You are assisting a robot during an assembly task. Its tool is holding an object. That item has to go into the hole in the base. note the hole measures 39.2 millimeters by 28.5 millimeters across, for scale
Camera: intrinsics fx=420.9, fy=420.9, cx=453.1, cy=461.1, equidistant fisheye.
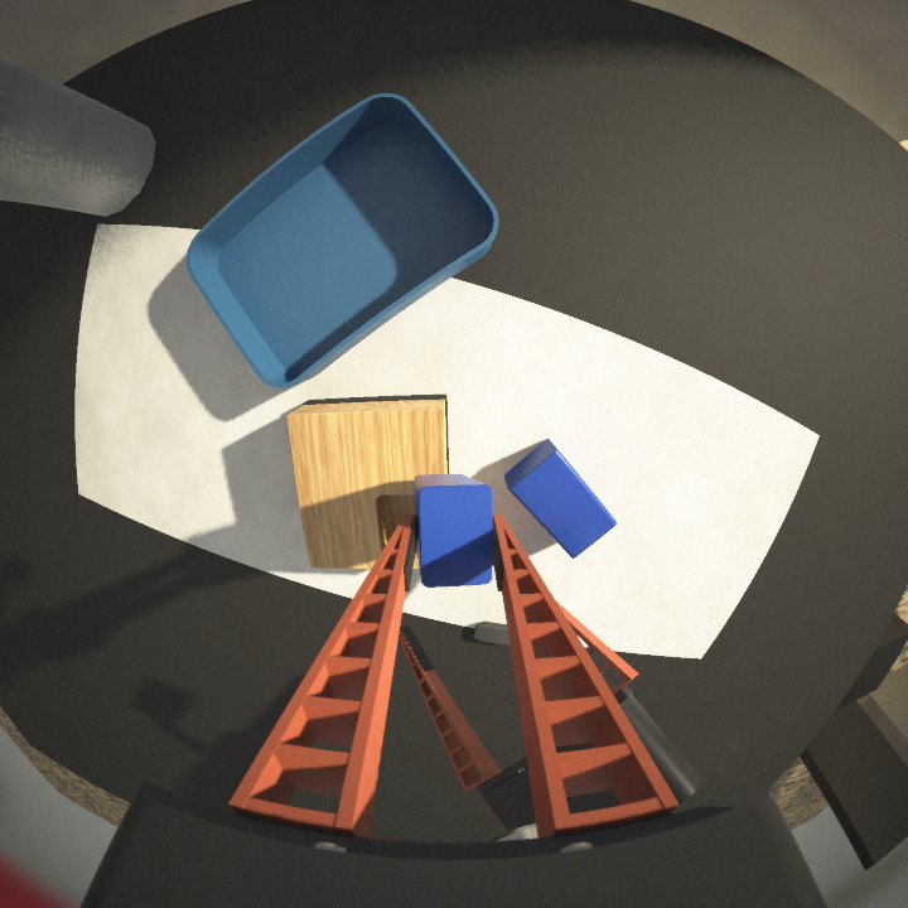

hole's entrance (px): (403, 527)
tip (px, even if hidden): (440, 510)
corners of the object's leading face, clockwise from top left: (414, 475), (464, 474), (465, 544), (416, 546)
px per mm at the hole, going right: 1.8
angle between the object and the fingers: 17.8°
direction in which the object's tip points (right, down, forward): [-0.12, -0.03, 0.99]
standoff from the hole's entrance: 13 mm
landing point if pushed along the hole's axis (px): (441, 500)
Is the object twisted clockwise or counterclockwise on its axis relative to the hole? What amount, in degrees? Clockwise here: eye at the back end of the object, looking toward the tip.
clockwise, 1.3°
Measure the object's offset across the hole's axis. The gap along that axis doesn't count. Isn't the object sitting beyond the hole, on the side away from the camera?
No
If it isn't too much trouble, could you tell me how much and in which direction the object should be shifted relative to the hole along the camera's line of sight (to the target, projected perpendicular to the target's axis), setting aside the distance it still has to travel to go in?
20 mm away from the camera
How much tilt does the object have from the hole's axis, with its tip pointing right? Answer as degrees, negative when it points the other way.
-3.9
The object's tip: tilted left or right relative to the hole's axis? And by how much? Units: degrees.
left, 3.9°
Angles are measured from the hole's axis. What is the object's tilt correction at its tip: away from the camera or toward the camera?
The tip needs 17.4° toward the camera.
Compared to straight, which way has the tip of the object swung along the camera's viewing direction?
Away from the camera
